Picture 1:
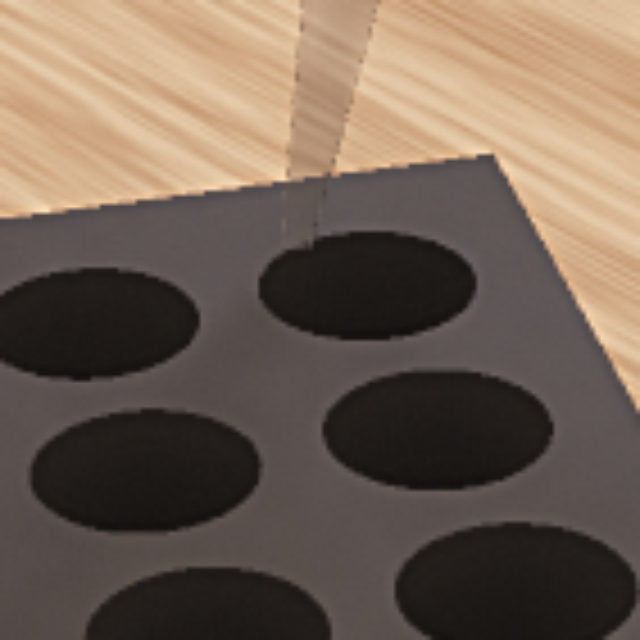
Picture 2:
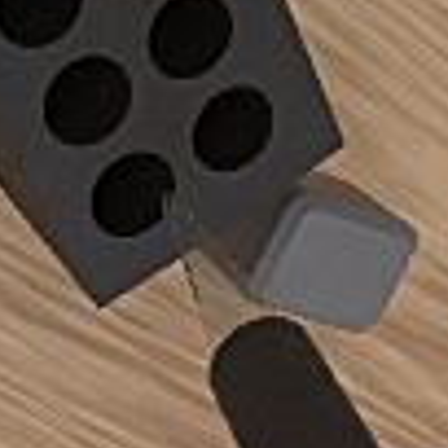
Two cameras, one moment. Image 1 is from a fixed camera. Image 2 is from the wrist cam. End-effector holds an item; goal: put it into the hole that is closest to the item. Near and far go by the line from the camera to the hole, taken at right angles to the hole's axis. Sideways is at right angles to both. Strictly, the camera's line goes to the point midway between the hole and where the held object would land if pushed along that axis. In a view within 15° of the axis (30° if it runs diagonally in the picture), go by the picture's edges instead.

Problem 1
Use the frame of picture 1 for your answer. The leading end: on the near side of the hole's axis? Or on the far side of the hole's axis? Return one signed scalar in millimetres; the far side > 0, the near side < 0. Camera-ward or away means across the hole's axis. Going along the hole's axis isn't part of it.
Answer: 1.3

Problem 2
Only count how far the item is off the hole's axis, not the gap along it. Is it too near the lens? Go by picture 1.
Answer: No

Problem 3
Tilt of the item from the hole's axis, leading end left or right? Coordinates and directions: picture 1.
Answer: Left
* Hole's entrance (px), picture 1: (367, 284)
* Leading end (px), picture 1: (296, 240)
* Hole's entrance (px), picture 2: (133, 194)
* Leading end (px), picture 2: (168, 198)
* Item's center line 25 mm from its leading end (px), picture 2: (209, 271)
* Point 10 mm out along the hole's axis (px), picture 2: (160, 221)
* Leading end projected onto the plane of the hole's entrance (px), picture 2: (161, 192)
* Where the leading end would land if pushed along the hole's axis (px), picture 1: (297, 275)
